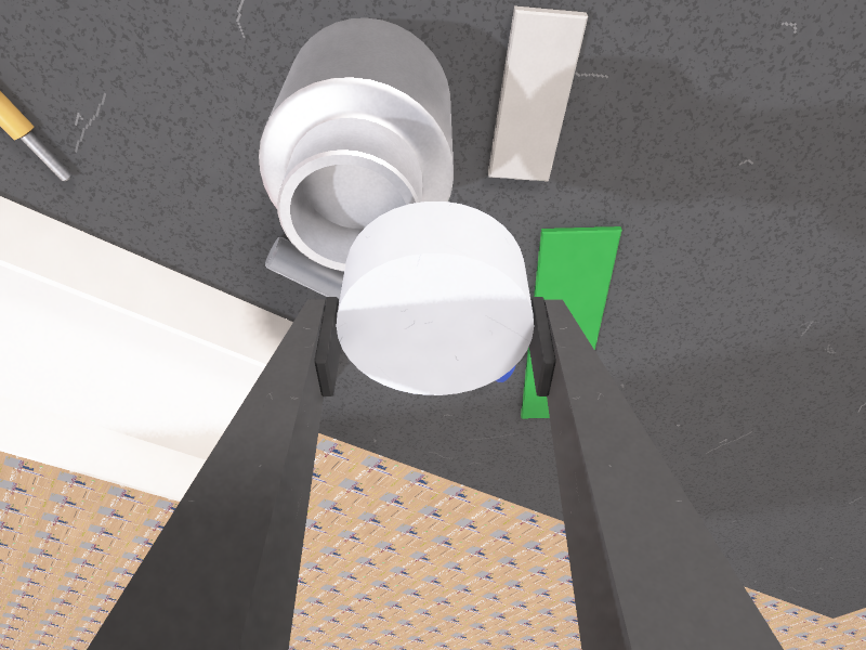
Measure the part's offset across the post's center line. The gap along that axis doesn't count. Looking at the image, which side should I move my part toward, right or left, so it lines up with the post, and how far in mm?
Left, 20.8 mm
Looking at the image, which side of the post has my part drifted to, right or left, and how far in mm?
Right, 20.8 mm
